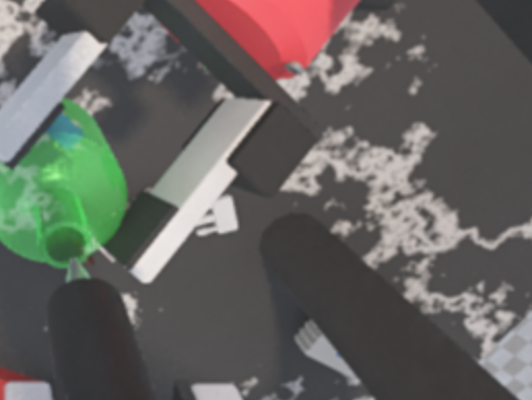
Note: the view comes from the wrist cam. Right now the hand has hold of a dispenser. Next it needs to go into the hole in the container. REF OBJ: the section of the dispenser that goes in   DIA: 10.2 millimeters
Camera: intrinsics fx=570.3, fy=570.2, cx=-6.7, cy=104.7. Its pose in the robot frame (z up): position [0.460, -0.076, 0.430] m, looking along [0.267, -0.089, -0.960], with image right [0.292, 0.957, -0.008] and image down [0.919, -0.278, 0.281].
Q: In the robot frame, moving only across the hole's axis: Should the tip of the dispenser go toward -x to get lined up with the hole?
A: Yes

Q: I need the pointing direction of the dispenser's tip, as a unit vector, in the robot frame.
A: [0.00, 0.00, -1.00]

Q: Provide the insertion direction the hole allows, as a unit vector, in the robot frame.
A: [0.00, 0.00, -1.00]

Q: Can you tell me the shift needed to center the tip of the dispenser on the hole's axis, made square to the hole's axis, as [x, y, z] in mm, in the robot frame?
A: [-2.2, -1.0, 0.0]

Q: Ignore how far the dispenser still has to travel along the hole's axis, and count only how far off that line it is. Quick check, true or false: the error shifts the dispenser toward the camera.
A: False

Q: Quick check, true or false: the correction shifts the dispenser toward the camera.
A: True

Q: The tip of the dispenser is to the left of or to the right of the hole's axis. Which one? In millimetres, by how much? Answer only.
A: Right, 1.1 mm

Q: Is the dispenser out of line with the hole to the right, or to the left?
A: right

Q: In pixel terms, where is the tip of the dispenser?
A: (73, 261)

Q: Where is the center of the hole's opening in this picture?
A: (65, 245)

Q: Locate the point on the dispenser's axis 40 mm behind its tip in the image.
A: (100, 376)

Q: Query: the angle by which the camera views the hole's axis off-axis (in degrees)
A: 31 deg

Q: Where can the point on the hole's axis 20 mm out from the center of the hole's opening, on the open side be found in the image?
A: (75, 290)

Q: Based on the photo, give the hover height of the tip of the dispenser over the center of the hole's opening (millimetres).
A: 4.8 mm

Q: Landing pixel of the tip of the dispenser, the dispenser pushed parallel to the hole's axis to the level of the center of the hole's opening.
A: (71, 251)

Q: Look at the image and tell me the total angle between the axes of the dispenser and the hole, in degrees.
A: 0 deg
